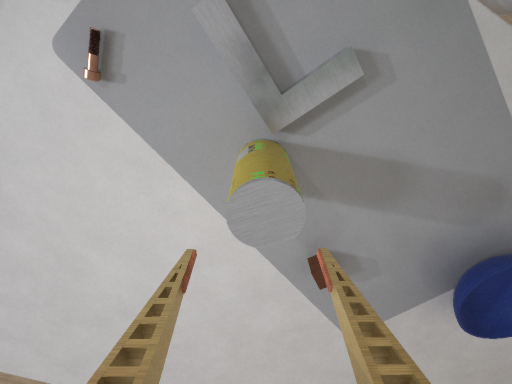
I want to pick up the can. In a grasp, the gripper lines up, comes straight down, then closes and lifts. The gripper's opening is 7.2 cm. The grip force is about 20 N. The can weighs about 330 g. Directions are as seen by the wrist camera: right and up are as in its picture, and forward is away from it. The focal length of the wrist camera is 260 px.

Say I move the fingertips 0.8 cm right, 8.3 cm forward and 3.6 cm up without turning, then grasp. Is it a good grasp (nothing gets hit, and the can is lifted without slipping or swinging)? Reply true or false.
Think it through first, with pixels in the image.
Open fingertips: (225, 191) and (303, 190)
Their height above the table: 9.0 cm
Way in: clear.
The fingers overlap it by 3.2 cm from their tips.
Width at the pads: 6.4 cm
Once gripped, the pads press on it about 10° from head-on.
Weight: about 330 g
Center of mass: (263, 185), 0.8 cm horizontally from the middle of where it's gripped
The pads can hold that.
Answer: true

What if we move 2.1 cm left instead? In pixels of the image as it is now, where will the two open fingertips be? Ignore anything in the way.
(161, 252) and (281, 252)

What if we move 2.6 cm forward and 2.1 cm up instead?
(205, 214) and (308, 213)

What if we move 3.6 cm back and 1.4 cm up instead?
(179, 239) and (334, 238)

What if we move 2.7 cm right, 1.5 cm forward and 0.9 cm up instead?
(243, 233) and (353, 232)
